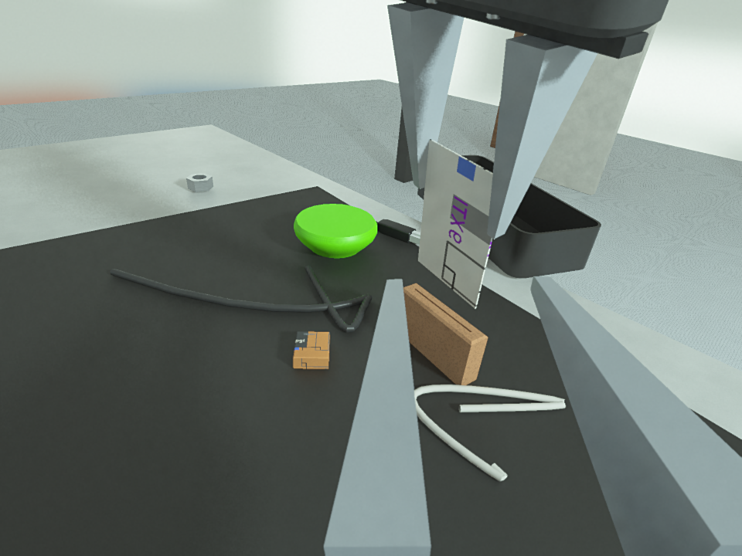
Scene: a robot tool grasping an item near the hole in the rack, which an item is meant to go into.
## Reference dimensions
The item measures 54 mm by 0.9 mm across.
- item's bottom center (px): [445, 283]
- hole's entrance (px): [441, 308]
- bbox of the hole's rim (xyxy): [414, 288, 470, 331]
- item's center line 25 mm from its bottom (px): [450, 252]
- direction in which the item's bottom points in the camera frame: [0.00, 0.74, 0.67]
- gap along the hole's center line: 20 mm
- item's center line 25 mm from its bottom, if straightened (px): [452, 248]
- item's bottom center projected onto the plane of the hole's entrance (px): [440, 307]
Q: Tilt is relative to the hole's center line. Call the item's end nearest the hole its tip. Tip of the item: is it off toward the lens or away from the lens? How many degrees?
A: Away from the lens, 10.5°
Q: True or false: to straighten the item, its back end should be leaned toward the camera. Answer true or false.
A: false
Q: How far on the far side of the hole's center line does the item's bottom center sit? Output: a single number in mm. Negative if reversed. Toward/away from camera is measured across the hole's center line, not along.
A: 1
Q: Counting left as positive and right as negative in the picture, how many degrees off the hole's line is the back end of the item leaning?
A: 1.5°
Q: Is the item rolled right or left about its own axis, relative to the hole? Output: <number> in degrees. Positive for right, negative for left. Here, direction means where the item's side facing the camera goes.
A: -0.2
